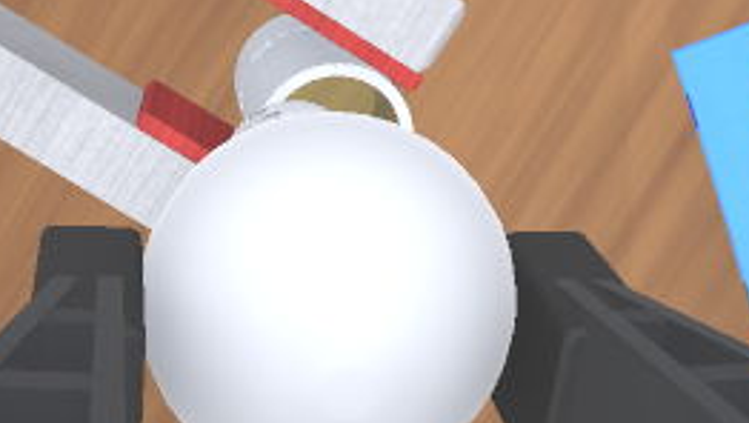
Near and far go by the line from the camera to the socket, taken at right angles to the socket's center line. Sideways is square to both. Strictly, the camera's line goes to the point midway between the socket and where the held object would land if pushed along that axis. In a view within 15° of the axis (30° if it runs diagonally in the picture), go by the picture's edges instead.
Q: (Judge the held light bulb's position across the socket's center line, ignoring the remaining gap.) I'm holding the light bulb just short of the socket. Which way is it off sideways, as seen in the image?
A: Left.
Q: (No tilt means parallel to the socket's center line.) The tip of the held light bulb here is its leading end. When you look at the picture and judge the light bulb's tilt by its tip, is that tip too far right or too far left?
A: The tip is too far right.
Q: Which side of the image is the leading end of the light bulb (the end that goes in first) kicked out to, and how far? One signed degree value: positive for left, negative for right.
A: -2°
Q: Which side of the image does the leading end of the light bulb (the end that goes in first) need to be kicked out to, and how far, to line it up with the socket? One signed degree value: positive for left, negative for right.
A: 2°
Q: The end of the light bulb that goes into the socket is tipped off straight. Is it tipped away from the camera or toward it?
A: away
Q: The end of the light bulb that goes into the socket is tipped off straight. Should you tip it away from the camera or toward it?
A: toward
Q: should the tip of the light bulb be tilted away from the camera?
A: no
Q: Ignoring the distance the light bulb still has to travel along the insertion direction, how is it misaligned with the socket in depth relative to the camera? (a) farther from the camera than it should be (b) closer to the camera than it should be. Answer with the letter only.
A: b
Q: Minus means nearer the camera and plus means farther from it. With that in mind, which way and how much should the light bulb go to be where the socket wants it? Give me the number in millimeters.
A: +2.8 mm
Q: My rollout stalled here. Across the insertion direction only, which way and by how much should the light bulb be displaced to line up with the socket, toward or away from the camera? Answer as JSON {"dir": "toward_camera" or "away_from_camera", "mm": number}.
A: {"dir": "away_from_camera", "mm": 2.8}
